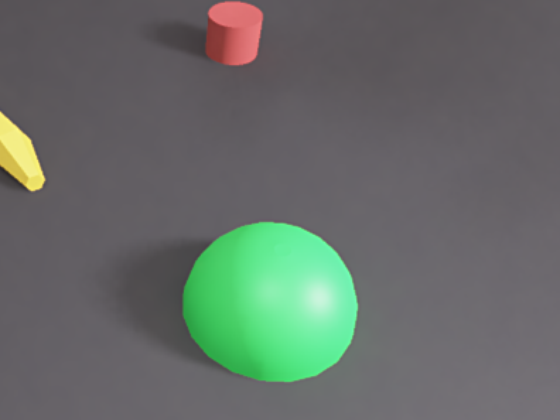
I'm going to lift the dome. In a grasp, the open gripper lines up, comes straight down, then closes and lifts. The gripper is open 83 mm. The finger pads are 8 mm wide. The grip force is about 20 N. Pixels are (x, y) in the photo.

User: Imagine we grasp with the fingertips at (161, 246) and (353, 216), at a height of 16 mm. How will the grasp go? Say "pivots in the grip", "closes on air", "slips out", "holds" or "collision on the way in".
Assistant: slips out
